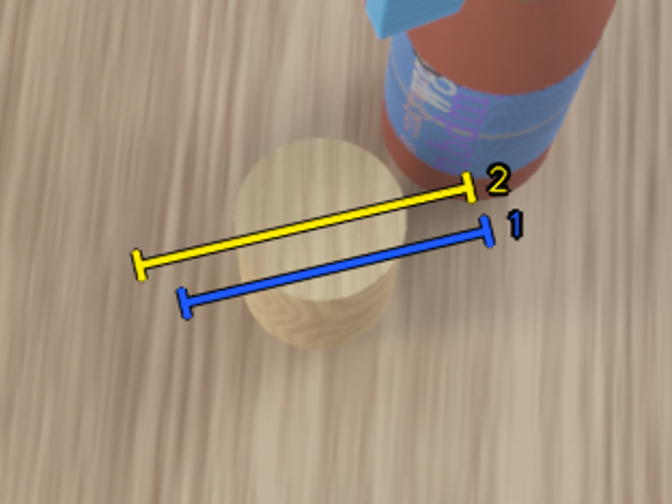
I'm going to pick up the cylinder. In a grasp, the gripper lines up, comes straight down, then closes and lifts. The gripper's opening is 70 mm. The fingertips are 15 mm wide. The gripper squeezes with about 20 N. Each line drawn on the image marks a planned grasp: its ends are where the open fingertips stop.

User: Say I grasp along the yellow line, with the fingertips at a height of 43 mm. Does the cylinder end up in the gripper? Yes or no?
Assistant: No
